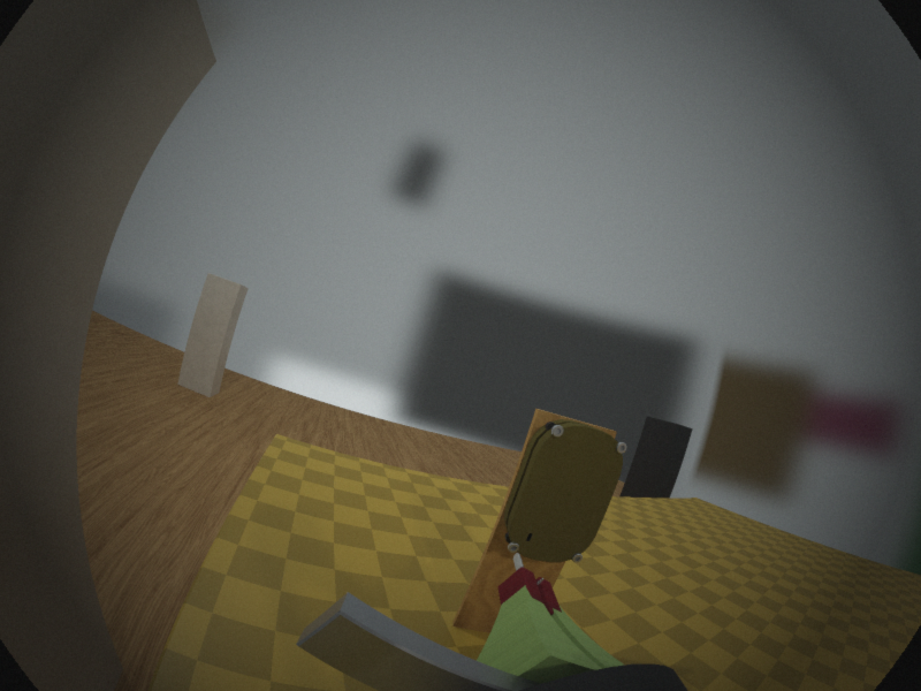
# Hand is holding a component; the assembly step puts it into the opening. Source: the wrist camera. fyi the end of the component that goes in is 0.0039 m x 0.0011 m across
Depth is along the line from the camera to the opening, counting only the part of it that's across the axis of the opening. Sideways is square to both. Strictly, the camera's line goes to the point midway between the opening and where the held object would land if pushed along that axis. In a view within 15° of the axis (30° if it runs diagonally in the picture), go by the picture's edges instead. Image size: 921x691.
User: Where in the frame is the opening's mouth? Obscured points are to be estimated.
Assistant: (529, 537)
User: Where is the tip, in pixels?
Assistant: (515, 554)
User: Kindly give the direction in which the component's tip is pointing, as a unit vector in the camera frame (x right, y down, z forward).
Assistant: [0.00, 0.00, 1.00]
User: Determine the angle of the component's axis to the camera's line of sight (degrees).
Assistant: 37°
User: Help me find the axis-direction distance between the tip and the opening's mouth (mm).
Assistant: 14.1 mm
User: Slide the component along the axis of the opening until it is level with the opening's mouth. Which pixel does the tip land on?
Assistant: (511, 539)
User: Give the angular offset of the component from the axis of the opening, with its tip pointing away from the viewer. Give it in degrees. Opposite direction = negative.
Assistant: -4
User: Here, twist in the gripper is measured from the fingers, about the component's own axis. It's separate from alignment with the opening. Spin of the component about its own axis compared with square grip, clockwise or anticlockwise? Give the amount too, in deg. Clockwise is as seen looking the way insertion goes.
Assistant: Unclear from this view: probably between 26° clockwise and 15° anticlockwise. A closer look or another angle would help.
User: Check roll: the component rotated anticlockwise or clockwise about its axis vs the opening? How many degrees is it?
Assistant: Hard to tell from this view: somewhere between 49° clockwise and 8° clockwise. I'd look again from closer, or from another side.
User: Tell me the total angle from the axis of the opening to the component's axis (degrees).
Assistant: 5°
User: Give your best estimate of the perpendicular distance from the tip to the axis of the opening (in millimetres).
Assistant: 8.9 mm
